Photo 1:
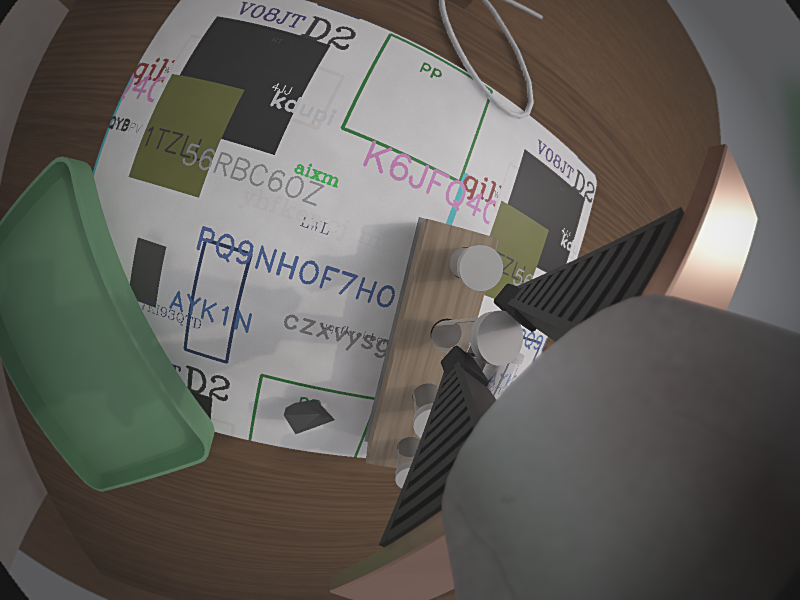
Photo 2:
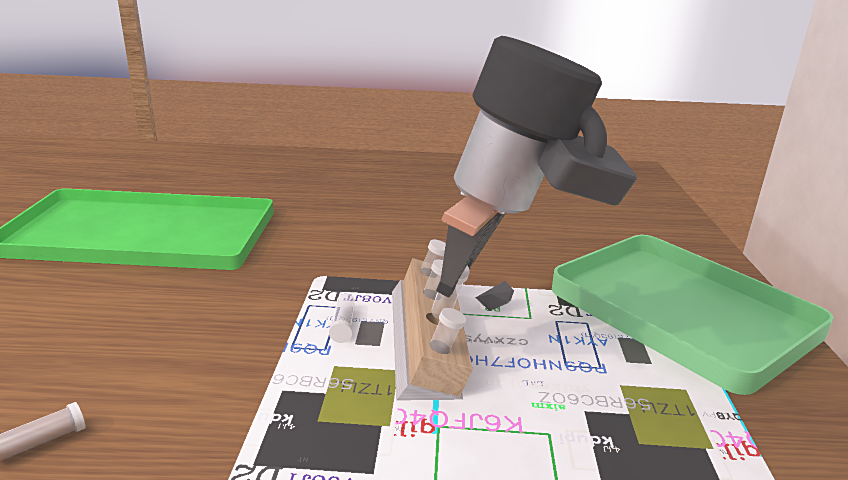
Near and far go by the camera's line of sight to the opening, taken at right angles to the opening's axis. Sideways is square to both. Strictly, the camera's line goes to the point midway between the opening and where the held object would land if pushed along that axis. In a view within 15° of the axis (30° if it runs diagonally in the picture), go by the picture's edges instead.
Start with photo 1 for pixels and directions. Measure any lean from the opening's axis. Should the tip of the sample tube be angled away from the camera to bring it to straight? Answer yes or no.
no
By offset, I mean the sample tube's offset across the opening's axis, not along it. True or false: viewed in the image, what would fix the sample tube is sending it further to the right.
True
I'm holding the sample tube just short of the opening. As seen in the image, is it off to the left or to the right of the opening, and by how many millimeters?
To the left, 0.8 mm
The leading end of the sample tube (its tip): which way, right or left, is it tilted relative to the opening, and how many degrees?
Left, 19°
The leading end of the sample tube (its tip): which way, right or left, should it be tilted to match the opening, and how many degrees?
Right, 19°
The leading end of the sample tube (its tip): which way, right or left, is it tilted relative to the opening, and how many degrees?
Left, 19°
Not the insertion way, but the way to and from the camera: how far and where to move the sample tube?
1.5 mm farther from the camera
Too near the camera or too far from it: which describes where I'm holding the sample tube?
Too near the camera.
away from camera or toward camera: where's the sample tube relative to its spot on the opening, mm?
toward camera, 1.5 mm
